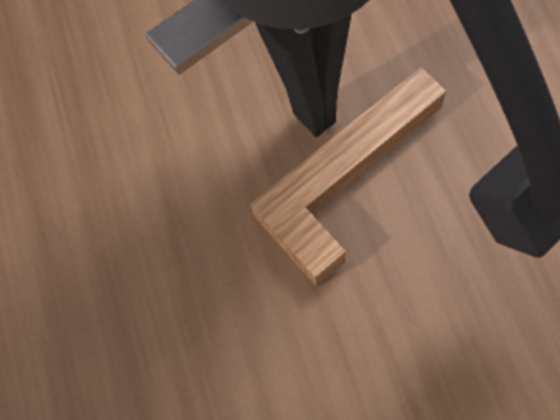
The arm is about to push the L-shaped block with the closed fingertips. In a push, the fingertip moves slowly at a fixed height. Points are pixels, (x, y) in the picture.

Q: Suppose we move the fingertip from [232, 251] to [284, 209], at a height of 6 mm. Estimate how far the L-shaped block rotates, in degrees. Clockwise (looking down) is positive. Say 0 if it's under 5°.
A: 0
